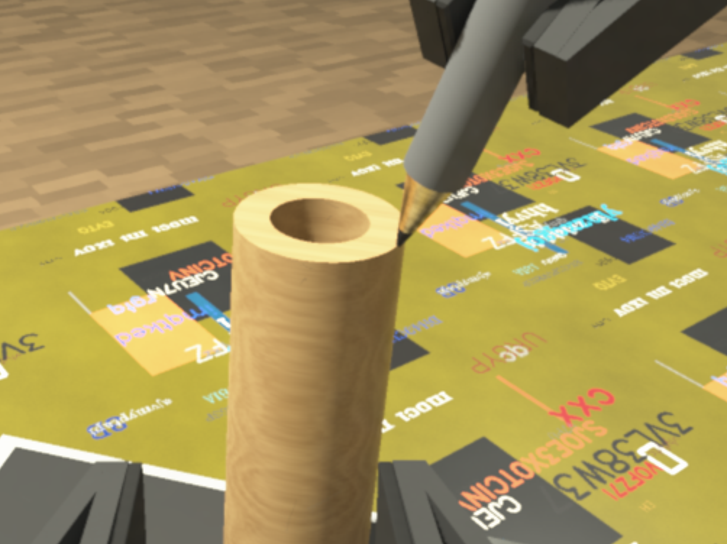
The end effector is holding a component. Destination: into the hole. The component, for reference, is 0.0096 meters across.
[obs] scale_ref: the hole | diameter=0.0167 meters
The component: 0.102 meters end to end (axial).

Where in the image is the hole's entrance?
(319, 219)
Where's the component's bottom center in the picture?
(398, 244)
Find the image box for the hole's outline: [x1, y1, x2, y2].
[269, 198, 370, 243]
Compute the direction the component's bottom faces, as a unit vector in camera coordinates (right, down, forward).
[-0.25, 0.74, 0.63]
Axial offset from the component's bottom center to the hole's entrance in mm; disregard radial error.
1.1 mm
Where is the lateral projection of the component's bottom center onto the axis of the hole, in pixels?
(320, 213)
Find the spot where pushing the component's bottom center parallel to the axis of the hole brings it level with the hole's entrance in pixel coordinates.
(397, 251)
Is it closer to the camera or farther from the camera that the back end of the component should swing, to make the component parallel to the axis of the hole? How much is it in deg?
farther, 12°
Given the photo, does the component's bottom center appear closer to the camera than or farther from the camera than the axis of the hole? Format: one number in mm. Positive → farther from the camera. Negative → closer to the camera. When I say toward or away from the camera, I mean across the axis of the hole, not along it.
-8.2
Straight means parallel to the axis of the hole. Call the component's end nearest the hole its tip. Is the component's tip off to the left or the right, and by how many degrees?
The left, 15°
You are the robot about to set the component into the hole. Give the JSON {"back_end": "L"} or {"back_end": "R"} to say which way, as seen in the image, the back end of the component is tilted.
{"back_end": "R"}
